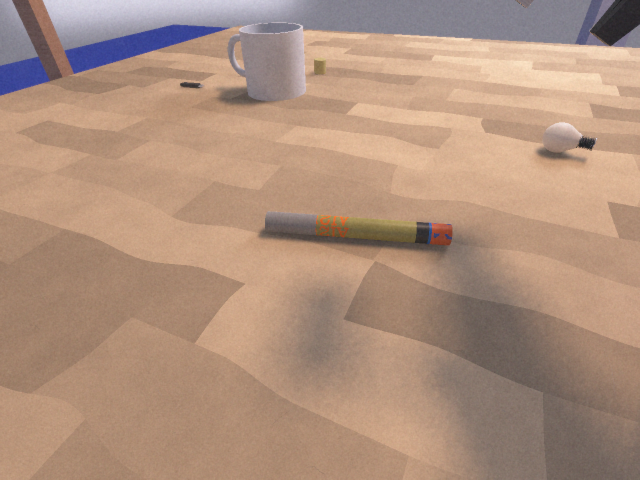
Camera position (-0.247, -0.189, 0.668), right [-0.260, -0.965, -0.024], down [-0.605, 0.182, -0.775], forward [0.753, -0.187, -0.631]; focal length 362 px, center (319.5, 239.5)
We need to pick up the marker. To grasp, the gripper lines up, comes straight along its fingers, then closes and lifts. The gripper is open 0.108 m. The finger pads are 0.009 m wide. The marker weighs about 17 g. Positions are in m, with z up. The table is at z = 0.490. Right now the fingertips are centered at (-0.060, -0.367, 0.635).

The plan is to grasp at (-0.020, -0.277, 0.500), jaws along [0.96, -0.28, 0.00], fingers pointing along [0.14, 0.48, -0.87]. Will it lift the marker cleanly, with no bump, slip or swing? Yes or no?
Yes
